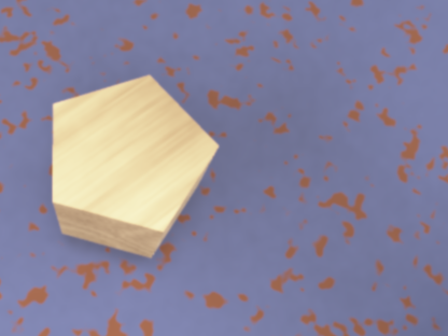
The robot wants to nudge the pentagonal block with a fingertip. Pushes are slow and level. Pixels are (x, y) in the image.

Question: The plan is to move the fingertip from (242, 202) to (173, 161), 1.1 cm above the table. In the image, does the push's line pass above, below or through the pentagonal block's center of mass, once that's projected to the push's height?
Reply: Above it

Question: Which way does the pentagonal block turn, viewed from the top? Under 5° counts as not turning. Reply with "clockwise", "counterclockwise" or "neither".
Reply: counterclockwise
